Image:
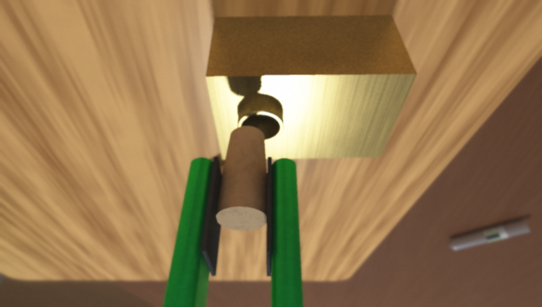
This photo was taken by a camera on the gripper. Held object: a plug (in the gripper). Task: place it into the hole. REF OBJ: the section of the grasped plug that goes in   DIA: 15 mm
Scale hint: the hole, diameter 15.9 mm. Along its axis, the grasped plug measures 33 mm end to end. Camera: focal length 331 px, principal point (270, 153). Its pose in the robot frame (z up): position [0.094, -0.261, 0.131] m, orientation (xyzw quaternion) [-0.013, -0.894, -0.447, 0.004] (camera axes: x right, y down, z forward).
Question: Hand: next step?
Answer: Shift the plug 5.0 mm right and 4.7 mm away from the camera. Then slide it straight in.
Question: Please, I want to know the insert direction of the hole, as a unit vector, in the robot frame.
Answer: [0.00, 0.00, -1.00]
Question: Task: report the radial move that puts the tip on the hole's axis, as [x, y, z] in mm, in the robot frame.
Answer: [-4.6, 5.1, 0.0]
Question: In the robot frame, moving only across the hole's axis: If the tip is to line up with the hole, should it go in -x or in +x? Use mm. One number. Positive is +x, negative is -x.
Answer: -4.6
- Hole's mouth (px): (260, 127)
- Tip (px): (247, 137)
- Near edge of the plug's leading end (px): (247, 125)
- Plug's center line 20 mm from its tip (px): (244, 183)
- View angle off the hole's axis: 49°
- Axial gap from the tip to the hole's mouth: 9.1 mm
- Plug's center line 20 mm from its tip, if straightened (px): (245, 184)
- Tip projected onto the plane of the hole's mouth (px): (247, 119)
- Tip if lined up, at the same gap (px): (260, 145)
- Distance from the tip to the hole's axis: 6.9 mm
